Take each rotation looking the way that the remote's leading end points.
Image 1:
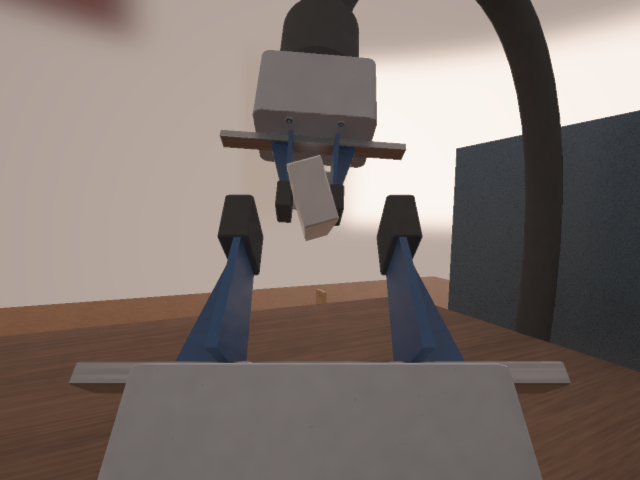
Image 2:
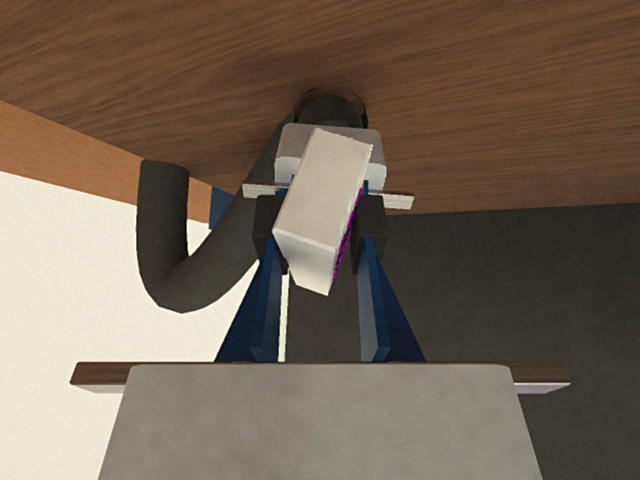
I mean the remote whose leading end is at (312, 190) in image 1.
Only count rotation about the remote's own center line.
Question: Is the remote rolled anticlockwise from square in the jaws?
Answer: No

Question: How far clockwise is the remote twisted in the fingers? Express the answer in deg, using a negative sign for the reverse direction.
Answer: 20
